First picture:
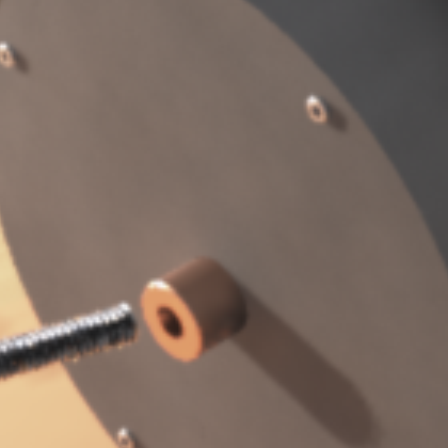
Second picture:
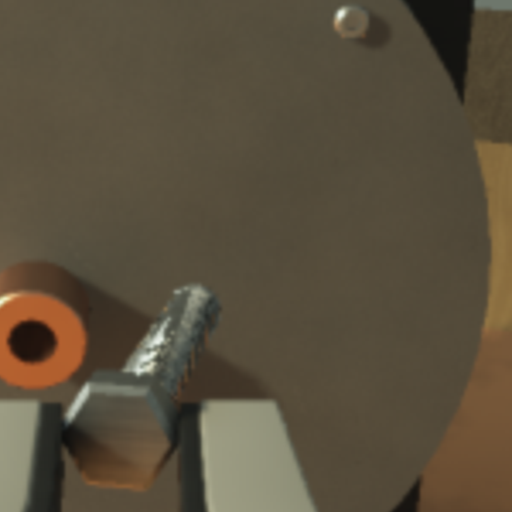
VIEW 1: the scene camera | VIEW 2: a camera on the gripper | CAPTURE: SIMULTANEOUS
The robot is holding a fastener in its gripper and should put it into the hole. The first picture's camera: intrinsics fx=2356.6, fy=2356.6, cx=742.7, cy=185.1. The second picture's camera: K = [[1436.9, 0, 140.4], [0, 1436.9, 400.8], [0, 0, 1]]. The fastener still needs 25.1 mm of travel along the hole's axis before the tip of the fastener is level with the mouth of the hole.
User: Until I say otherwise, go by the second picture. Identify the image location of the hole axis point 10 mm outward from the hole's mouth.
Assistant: (28, 369)
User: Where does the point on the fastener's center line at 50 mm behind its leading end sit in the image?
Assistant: (121, 431)
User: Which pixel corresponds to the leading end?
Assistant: (195, 309)
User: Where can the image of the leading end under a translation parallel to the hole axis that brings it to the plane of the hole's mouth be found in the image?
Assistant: (190, 242)
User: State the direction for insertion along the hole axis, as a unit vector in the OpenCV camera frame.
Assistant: [0.00, -0.49, 0.87]
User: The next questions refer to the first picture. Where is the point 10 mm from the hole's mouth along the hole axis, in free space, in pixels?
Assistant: (133, 344)
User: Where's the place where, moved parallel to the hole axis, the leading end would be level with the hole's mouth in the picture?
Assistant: (228, 266)
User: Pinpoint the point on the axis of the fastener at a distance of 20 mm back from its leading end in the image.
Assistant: (31, 350)
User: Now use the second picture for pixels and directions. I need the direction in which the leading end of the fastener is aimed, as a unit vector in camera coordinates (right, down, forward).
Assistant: [0.21, -0.34, 0.92]
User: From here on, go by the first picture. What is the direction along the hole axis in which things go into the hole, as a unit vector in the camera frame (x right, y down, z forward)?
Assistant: [0.61, -0.41, 0.68]
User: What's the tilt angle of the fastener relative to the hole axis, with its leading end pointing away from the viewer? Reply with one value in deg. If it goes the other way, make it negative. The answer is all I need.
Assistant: -7
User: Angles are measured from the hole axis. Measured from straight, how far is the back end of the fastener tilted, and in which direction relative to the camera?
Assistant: 7°, away from the camera
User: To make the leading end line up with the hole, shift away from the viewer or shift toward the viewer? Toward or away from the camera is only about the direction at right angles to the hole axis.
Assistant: away
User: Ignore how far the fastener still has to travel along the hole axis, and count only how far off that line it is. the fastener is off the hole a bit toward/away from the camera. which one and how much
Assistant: toward, 31.6 mm
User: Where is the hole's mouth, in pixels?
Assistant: (170, 322)
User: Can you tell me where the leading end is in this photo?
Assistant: (130, 322)
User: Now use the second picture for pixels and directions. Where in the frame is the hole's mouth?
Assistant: (32, 342)
